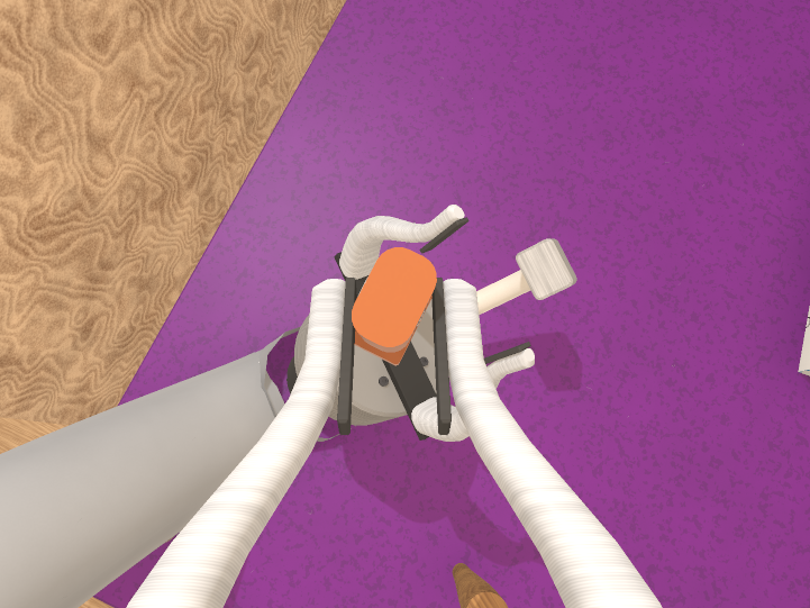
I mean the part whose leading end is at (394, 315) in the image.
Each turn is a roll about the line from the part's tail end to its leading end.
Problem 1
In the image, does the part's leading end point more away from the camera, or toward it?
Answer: Away

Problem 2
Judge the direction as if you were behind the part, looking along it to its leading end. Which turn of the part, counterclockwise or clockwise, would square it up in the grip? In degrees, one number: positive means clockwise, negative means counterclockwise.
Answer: -27

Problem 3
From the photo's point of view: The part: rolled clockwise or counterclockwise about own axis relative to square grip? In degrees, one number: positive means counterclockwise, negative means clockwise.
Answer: -27

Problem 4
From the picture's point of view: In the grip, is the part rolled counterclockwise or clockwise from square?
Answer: Clockwise

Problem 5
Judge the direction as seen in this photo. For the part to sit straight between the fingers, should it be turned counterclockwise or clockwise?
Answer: Counterclockwise
